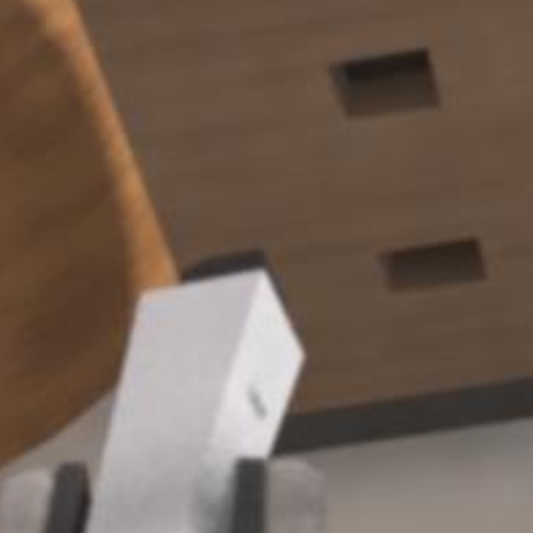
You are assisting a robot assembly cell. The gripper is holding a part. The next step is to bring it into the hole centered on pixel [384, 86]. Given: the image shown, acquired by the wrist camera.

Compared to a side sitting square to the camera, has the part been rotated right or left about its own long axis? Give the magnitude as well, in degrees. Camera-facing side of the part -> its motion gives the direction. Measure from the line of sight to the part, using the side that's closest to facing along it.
34° left
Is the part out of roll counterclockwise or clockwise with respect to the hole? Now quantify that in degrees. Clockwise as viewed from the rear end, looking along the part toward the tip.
6° counterclockwise
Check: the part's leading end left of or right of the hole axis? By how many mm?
10 mm left
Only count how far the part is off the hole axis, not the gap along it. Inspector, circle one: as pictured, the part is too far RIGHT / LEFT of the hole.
Left
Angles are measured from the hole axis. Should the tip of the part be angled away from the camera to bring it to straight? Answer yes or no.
yes
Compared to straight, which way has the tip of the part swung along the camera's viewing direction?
Toward the camera
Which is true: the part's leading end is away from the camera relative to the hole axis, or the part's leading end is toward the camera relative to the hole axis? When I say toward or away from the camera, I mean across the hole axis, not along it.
Away
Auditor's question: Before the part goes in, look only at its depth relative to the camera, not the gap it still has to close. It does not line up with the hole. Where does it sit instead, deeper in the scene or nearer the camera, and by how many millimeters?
Deeper in the scene, 14 mm
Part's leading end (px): (239, 267)
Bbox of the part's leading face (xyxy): [205, 247, 274, 287]
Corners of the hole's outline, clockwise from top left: (326, 65), (427, 47), (442, 107), (343, 124)
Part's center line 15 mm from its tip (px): (203, 389)
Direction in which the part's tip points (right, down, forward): [0.09, -0.60, 0.80]
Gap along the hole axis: 8 mm
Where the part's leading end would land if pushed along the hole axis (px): (249, 208)
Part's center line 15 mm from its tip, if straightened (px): (220, 387)
